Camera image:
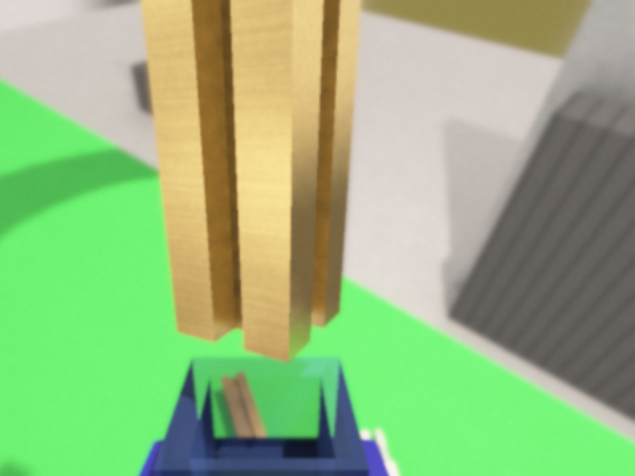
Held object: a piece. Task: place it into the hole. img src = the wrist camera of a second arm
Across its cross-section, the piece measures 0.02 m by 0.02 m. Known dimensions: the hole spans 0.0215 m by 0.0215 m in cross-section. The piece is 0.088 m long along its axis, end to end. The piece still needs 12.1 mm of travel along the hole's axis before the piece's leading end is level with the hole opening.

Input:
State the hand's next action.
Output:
Tilt the piece's back end 2.2° closer to the camera, pivoting on its tip. Roll it 28.8° counterclockwise, as seen from its back end. Shift the piece 6 mm closer to the camera. Then guide it straight in.
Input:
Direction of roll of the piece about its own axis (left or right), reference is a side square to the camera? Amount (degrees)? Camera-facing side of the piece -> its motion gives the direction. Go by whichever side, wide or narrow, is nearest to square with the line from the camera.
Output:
30.8° left
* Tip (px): [262, 322]
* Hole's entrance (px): [264, 402]
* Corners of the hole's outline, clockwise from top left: [209, 367], [321, 367], [336, 448], [188, 448]
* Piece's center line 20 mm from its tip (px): [260, 199]
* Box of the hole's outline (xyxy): [188, 367, 336, 448]
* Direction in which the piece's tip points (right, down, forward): [0.00, 0.91, 0.41]
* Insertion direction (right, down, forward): [0.00, 0.90, 0.44]
